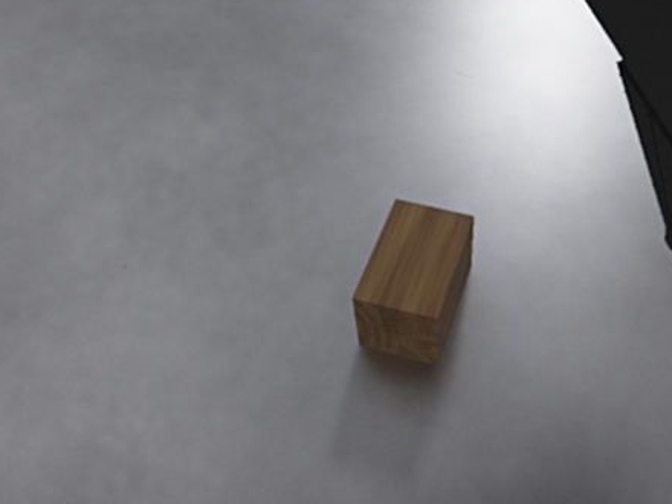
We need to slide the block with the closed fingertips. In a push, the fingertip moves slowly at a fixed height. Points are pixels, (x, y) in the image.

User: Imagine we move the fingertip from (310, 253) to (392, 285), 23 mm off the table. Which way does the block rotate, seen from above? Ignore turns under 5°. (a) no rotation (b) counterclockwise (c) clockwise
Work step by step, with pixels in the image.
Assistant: In the image, it goes mostly right.
The center of mass is at (416, 281). Projected to the push's height, it's at (415, 270).
The push's line passes below the center of mass.
Pushing right, below the center of mass, turns it counterclockwise.
Answer: b
